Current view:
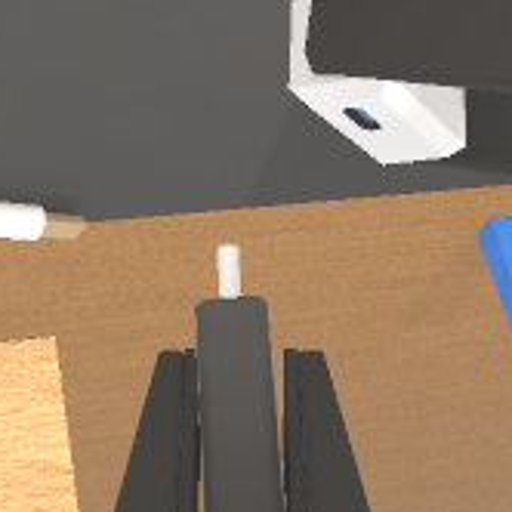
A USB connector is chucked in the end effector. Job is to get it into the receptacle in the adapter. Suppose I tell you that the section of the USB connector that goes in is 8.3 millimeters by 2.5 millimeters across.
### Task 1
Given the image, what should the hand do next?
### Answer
Tilt the USB connector's rear end 7° to the left and 3° further from the camera, pivoting on its tip. Turn it 28° anticlockwise, as seen from its rear end. Move the USB connector 16.2 mm to the right and 8.6 mm further from the camera. Then push it straight in.

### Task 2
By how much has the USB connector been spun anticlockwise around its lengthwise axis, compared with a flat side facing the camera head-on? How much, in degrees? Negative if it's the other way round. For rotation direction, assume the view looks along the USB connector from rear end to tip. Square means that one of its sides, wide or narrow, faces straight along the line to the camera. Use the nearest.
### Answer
0

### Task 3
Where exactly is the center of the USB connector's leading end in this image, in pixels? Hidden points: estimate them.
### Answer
(228, 255)

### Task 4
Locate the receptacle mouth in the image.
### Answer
(362, 119)

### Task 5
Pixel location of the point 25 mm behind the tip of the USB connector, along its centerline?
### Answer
(242, 480)

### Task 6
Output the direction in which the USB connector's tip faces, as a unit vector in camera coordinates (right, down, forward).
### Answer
[-0.06, -0.84, 0.54]

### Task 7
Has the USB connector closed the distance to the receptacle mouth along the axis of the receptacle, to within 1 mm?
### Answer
no

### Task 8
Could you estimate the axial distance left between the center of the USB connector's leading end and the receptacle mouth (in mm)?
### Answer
21.1 mm

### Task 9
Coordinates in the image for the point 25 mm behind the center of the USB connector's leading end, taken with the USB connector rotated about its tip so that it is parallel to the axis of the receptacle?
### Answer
(214, 482)

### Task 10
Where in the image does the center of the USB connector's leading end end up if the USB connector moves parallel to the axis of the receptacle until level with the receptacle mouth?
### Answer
(238, 89)
